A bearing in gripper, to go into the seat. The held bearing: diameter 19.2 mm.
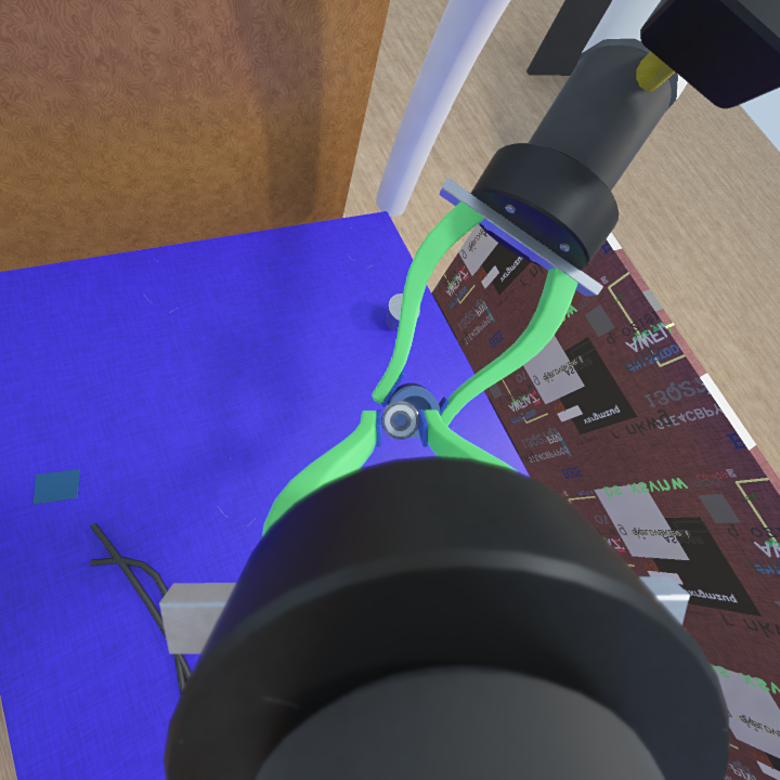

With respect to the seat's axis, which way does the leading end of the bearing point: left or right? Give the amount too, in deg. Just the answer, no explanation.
1.6° right

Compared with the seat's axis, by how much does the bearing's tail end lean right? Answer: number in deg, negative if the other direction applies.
-1.6

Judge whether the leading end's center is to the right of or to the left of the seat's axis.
left

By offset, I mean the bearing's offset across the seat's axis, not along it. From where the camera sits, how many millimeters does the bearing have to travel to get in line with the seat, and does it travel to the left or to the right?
9 mm, to the right
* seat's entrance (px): (414, 413)
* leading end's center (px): (399, 419)
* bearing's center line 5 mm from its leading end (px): (400, 420)
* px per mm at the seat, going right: 1.8
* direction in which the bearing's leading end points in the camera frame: [-0.02, -0.02, 1.00]

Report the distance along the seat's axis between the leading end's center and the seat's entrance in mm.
Hard to tell when looking along the axis: about 3 to 25 mm. A side view would help.
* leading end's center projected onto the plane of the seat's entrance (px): (398, 414)
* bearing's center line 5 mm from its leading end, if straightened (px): (400, 421)
